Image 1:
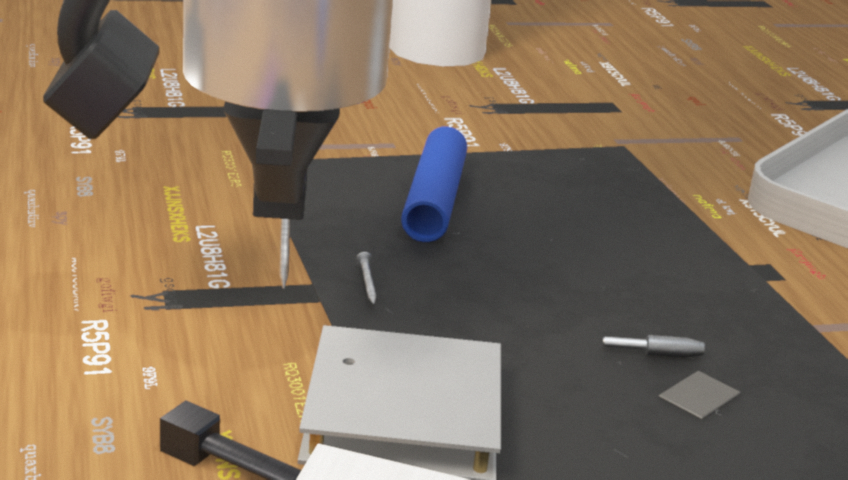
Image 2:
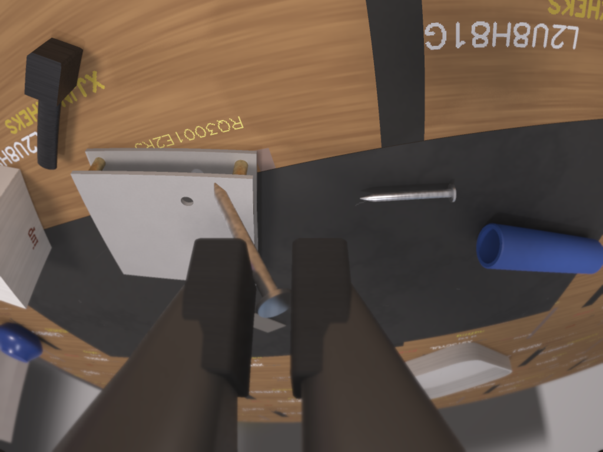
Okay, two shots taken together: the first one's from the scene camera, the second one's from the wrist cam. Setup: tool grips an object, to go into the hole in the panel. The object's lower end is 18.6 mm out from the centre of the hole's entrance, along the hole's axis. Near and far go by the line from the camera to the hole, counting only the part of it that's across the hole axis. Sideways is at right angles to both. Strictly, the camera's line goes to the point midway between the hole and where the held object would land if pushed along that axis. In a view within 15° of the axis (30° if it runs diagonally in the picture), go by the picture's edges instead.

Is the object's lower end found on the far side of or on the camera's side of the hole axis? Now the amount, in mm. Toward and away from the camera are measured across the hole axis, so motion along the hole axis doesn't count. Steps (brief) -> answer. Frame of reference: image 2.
Image 2: leading end at (214, 183), hole at (187, 201)
Image 1: leading end at (283, 288), hole at (348, 361)
Let g be the gap along the axis, d the offset away from image 2's camera, and s the offset to the right in image 2
s ≈ 6.5 mm
In image 2 it looks -6.4 mm out along the axis: 0.75 g + 0.66 d - 0.02 s = -6.4
In image 1 it looks 25.2 mm out along the axis: 0.85 g - 0.2 d + 0.49 s = 25.2
Solving: g = 18.7 mm, d = -30.7 mm
Answer: camera's side, 30.7 mm
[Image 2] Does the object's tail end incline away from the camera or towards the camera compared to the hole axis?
towards
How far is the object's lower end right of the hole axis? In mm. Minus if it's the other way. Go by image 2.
6.5
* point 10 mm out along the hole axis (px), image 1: (350, 338)
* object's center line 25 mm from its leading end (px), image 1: (285, 221)
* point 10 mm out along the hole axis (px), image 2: (180, 223)
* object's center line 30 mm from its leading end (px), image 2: (259, 272)
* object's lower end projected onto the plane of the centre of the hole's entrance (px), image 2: (226, 140)
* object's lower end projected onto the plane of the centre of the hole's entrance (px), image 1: (281, 331)
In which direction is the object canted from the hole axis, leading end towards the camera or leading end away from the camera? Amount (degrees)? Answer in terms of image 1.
towards, 27 degrees
